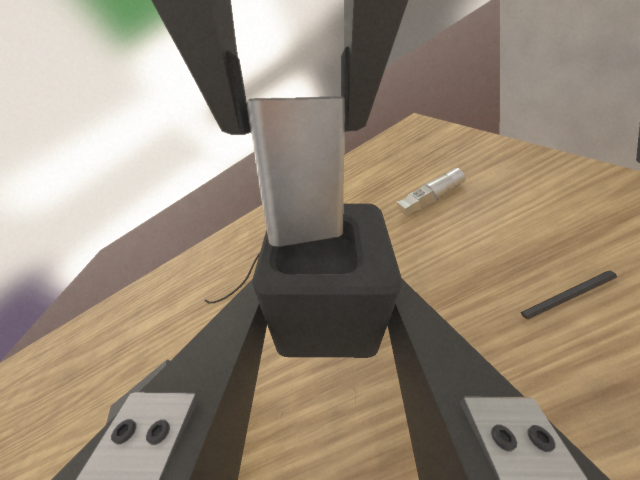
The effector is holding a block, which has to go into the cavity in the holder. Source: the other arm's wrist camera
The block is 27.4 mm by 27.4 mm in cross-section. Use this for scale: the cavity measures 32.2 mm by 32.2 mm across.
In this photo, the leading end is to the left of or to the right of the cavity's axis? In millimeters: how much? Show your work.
Leading end at [301, 226], cavity at [316, 240]
Gap along the axis ≈ 6.0 mm
Pushed straight in, it lands at [302, 238]
Its miss has a component of 14.1 px to the left
Scale that way ≈ 2.4 px/mm
Offset = 14.1 / 2.4 = 5.9 mm
=> left, 5.9 mm
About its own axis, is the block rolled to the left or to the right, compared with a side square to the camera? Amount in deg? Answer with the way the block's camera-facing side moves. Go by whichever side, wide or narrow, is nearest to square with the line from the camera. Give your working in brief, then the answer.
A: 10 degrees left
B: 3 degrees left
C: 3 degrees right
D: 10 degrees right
Across its leading end, its midline runs from [268, 231] to [332, 222]
Square to the camera, that would run from [268, 229] to [333, 224]
So it's rolled about 10° to the right
=> D
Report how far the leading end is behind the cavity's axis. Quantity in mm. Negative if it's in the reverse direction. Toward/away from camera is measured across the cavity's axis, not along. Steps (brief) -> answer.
Leading end at [301, 226], cavity at [316, 240]
Gap along the axis ≈ 6.0 mm
Pushed straight in, it lands at [302, 238]
Its miss has a component of 3.6 px away from the viewer
Scale that way ≈ 1.62 px/mm
Offset = 3.6 / 1.62 = 2.2 mm
=> 2.2
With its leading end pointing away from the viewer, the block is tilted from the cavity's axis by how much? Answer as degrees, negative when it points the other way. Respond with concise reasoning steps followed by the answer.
If it were straight, the block would be seen about 51° from end-on
It's seen about 65° from end-on
Its rear end leans 65 - 51 = 14° away from the viewer, so its leading end points toward the viewer
=> -14
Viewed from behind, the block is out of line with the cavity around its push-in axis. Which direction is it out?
Counterclockwise
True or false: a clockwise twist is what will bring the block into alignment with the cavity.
True
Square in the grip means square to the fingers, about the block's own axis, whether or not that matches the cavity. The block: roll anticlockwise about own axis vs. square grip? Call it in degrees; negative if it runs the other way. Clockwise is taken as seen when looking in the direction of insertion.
14
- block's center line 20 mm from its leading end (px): [297, 177]
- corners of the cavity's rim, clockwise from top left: [283, 217], [352, 216], [360, 270], [271, 270]
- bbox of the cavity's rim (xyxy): [271, 216, 360, 270]
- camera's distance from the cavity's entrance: 9.7 cm
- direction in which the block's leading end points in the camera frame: [0.03, 0.88, 0.48]
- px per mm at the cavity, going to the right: 2.4
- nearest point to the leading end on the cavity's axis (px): [316, 229]
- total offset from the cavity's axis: 6.3 mm
